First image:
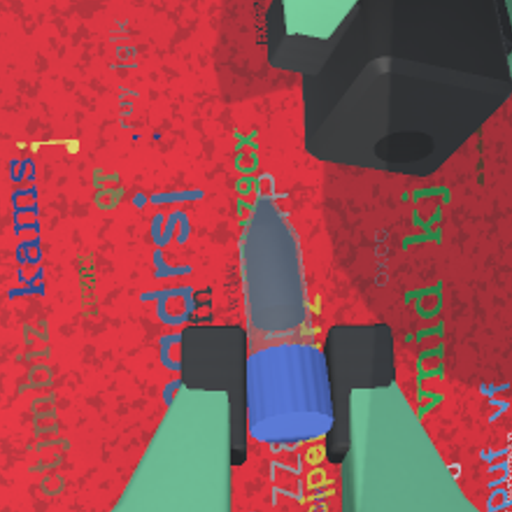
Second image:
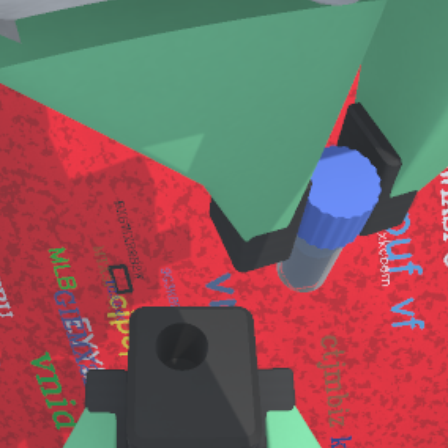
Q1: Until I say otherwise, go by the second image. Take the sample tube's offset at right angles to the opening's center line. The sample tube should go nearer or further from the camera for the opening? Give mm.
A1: Nearer, 12.5 mm.

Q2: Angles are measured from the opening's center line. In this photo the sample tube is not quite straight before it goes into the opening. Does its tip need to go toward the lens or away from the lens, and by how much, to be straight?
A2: Toward the lens, 10°

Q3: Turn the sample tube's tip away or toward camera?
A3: toward

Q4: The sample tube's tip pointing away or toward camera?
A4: away

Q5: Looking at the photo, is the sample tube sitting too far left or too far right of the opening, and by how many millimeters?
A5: Too far right, 16.4 mm

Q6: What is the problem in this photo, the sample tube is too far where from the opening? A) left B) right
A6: B

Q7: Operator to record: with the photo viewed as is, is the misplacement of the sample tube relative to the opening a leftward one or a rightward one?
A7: Rightward
